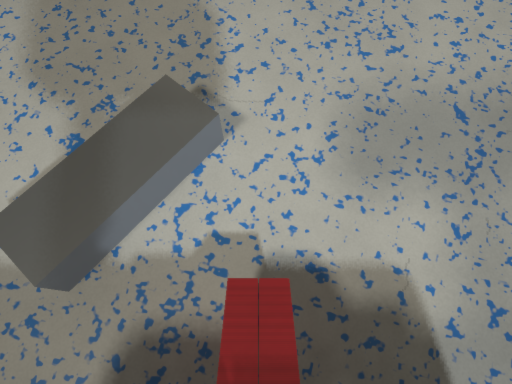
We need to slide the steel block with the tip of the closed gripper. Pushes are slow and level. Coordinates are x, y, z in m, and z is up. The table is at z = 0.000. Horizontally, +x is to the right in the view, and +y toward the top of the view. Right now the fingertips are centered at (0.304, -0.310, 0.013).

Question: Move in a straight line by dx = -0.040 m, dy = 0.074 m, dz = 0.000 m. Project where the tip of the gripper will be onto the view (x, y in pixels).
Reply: (149, 93)

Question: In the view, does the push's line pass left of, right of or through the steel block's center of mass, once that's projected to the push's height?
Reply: Right of it

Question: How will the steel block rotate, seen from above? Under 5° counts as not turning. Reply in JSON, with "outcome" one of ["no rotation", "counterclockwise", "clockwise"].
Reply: {"outcome": "counterclockwise"}
